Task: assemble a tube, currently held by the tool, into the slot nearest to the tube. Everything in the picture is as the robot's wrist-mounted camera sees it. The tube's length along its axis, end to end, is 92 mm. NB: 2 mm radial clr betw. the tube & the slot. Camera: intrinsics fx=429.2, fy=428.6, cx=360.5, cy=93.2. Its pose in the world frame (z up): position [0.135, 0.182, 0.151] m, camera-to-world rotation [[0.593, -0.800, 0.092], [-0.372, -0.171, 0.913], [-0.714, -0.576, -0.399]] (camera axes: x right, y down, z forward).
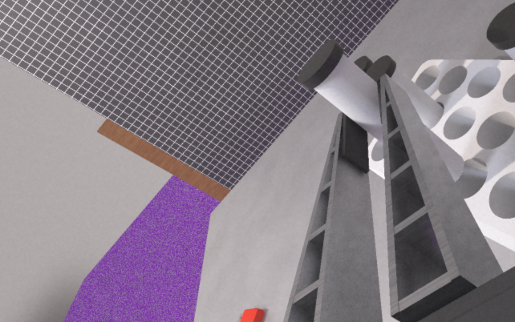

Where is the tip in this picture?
(449, 171)

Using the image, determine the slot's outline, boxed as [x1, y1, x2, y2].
[449, 158, 487, 199]

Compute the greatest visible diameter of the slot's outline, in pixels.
46

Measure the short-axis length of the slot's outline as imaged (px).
32

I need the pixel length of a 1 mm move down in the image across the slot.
1.9

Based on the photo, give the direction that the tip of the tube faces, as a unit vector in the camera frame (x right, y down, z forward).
[0.71, 0.60, 0.37]

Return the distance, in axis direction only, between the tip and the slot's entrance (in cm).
1.10

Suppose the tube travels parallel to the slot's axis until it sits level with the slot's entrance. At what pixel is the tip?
(462, 182)

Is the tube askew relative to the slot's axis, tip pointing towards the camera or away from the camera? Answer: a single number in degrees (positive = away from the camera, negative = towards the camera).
-2

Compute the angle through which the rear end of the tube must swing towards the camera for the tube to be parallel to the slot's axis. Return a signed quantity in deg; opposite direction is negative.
2

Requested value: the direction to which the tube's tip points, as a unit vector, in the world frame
[-0.02, -0.03, -1.00]

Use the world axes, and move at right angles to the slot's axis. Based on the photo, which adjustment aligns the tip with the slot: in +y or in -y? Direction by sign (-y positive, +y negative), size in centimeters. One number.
0.16

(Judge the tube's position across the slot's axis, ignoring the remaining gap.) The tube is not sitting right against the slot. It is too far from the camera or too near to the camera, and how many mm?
Too far from the camera, by 1.3 mm.

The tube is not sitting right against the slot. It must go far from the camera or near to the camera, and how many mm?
Near to the camera, by 1.3 mm.

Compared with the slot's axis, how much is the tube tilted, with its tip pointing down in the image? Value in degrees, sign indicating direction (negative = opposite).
1
